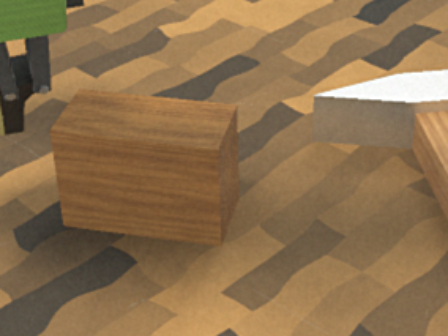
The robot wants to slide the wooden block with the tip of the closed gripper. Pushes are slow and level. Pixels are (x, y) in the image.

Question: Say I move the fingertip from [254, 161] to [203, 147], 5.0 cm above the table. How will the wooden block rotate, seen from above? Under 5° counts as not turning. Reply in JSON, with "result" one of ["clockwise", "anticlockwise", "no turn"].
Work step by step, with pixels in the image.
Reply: In the image, it goes mostly left.
The center of mass is at [149, 166]. Projected to the push's height, it's at [146, 131].
The push's line passes through the center of mass.
Pushing left, through the center of mass, slides it with almost no turn.
Answer: {"result": "no turn"}
